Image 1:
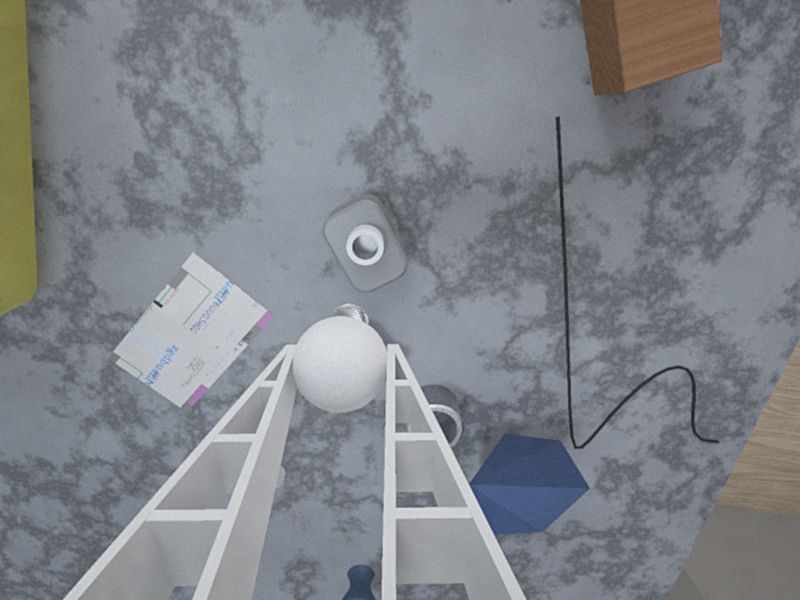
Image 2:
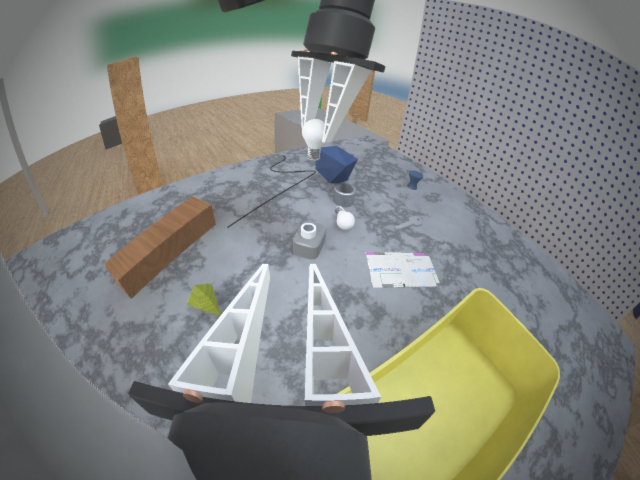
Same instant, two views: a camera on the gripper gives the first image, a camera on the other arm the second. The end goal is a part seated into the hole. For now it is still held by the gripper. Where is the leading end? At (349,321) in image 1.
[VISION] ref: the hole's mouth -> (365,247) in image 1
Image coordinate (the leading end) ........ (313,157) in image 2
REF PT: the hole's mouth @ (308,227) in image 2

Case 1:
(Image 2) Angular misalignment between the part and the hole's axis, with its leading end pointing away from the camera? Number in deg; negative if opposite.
-0.2
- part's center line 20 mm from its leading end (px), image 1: (343,352)
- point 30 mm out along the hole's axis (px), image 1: (361,266)
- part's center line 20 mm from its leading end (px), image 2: (314,138)
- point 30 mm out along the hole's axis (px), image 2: (310,206)
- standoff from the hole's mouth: 87 mm
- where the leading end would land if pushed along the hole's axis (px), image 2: (308,227)
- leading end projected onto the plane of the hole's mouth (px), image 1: (365,247)
